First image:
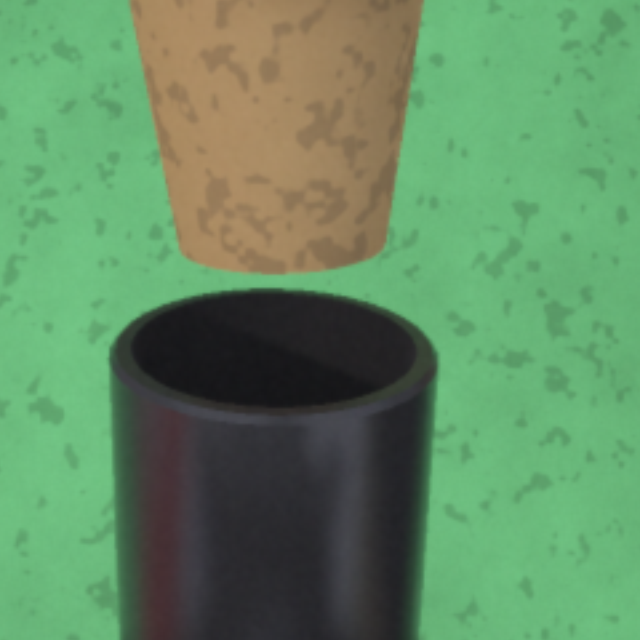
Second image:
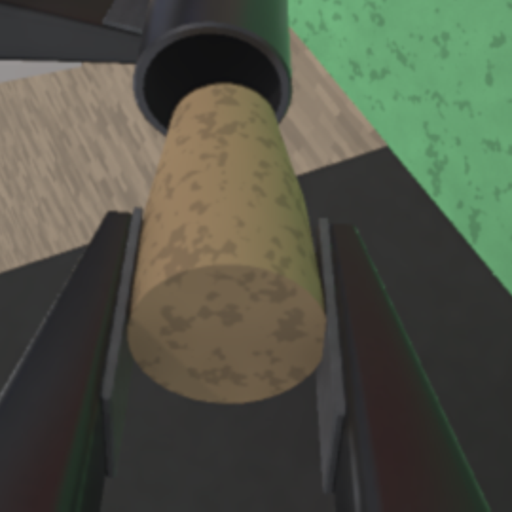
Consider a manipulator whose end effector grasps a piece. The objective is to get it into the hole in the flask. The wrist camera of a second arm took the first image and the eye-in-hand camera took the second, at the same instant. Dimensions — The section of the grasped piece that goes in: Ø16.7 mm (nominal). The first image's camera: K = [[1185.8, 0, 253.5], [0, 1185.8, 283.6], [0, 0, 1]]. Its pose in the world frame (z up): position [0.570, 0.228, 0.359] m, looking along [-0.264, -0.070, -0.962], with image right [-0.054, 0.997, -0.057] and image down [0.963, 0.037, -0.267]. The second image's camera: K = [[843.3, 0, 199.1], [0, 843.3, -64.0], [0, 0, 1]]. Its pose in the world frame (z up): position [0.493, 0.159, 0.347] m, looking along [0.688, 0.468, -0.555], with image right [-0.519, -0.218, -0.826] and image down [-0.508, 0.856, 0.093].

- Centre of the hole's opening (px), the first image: (273, 343)
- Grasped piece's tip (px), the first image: (282, 243)
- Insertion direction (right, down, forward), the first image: [-0.01, 0.94, 0.35]
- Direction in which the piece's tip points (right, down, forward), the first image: [0.03, 0.95, 0.31]
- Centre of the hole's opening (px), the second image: (212, 91)
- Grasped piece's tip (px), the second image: (223, 127)
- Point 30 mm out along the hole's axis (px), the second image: (195, 292)
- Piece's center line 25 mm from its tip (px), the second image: (227, 301)
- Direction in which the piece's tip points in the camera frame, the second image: [0.01, -0.44, 0.90]
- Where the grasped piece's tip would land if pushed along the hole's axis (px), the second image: (225, 96)
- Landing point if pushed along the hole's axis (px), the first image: (280, 332)

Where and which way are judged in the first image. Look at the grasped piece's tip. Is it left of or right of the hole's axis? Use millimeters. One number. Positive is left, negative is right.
-0.4

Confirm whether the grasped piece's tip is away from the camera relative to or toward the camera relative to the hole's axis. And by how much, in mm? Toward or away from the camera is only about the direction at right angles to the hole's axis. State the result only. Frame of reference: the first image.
Away, 1.8 mm

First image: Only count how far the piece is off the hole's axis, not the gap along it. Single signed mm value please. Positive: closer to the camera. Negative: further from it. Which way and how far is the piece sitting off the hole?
-1.8

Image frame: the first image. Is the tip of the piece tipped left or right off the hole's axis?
Right

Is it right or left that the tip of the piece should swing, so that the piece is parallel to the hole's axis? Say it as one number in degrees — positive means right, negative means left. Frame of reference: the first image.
-2

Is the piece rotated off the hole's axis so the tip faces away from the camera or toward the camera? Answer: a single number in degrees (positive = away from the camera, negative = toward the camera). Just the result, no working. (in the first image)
-2
